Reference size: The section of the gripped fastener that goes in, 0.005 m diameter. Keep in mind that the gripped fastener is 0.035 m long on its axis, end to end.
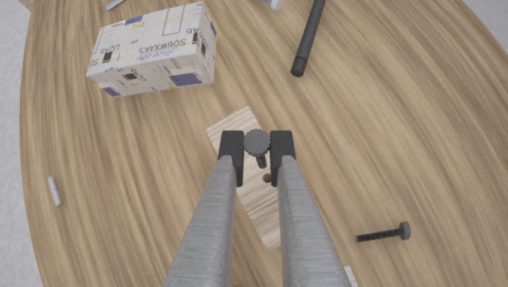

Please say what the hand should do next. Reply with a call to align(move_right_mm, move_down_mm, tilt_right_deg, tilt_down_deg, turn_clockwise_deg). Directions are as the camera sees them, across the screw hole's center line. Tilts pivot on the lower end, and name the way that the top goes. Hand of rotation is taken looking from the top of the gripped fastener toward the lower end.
align(1.3, 5.5, -4, 5, 0)
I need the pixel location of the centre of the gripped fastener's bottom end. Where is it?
(262,164)
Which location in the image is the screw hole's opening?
(267,178)
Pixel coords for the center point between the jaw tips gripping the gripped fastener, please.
(256,140)
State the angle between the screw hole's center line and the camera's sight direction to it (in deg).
12
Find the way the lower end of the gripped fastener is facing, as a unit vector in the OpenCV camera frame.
[0.09, 0.36, 0.93]
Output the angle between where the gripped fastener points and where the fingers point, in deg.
61
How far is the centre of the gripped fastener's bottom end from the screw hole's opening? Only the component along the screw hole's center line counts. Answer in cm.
Hard to tell when looking along the axis: probably 0 to 1.3 cm. A side view would settle it.
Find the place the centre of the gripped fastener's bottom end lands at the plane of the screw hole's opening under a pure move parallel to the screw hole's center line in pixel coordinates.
(265,168)
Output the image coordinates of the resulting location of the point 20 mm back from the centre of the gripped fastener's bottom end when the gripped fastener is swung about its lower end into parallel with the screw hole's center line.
(256,155)
